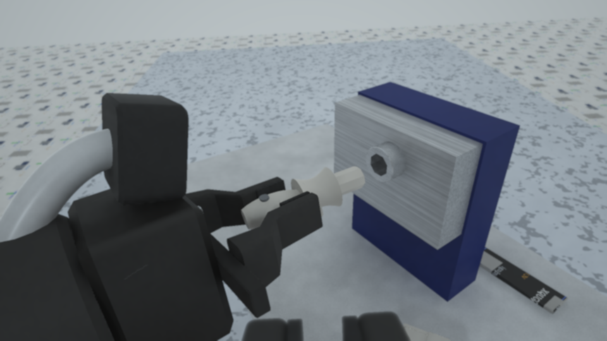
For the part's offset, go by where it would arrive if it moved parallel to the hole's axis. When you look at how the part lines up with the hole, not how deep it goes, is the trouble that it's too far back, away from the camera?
No
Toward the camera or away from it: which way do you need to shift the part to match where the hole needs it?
Away
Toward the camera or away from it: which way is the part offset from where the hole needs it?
Toward
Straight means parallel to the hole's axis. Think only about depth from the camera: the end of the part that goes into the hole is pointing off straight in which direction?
Toward the camera
